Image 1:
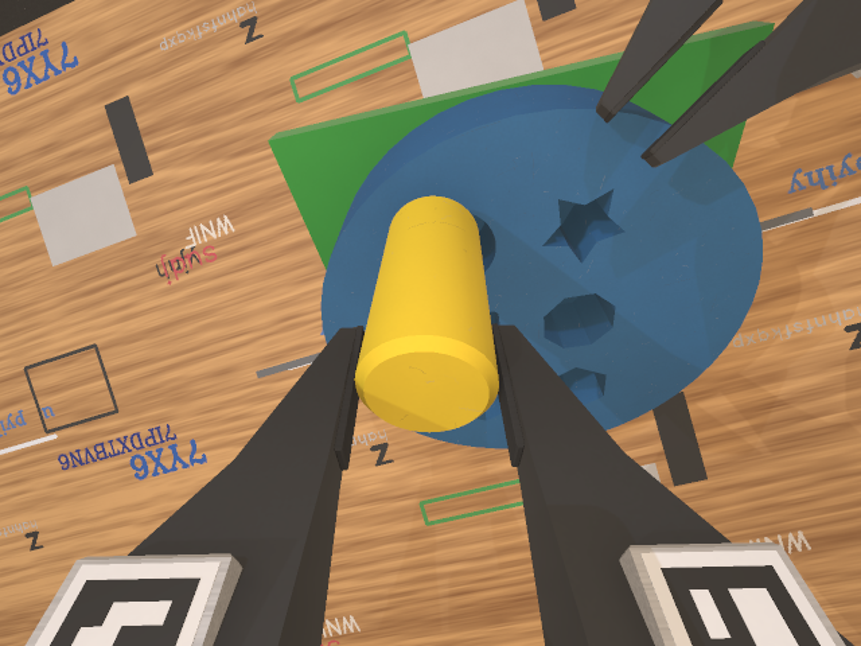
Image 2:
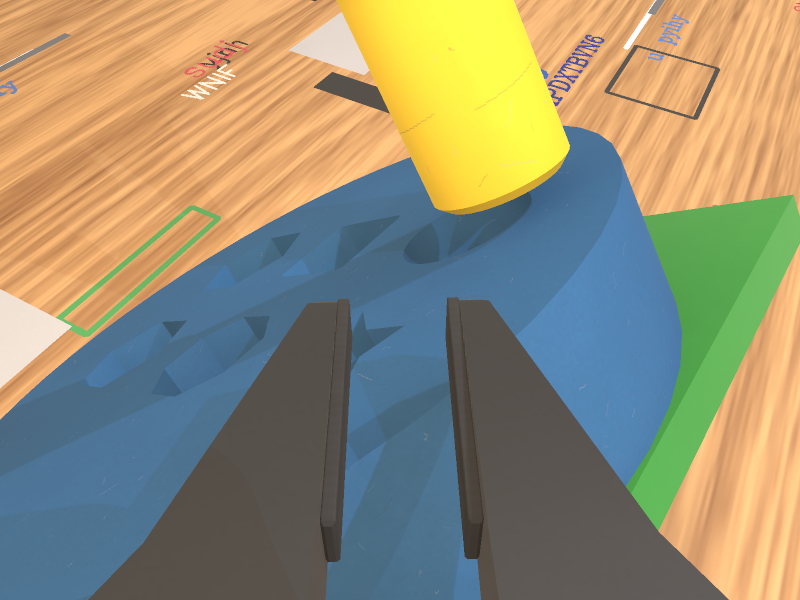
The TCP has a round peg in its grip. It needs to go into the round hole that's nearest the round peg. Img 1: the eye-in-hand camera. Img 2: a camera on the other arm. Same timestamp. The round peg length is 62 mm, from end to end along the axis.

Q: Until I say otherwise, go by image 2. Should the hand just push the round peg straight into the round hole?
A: No. Shift the round peg 10.0 mm left and 2.3 mm away from the camera. Then slide it straight in.
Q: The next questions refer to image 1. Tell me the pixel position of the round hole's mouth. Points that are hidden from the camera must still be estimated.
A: [453, 250]
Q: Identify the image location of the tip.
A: [433, 236]
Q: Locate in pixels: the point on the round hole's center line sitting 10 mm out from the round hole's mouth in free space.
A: [455, 266]
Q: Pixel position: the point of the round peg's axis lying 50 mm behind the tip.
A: [428, 350]
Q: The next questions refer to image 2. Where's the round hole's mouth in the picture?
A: [465, 225]
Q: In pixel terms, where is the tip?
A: [503, 183]
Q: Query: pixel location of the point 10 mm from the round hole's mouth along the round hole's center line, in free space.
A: [444, 181]
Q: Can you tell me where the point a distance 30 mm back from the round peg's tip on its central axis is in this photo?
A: [438, 32]
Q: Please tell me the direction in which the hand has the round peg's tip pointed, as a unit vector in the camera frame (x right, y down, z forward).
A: [0.43, 0.83, 0.35]
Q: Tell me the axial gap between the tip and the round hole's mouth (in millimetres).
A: 5.0 mm
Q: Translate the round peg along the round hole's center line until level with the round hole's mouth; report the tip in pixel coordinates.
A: [513, 206]
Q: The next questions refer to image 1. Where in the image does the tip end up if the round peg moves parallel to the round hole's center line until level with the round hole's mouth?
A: [433, 229]
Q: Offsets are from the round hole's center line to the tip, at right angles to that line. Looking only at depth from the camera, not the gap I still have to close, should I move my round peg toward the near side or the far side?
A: Toward the far side.
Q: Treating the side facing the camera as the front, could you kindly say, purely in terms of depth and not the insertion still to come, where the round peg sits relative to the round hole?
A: In front of it
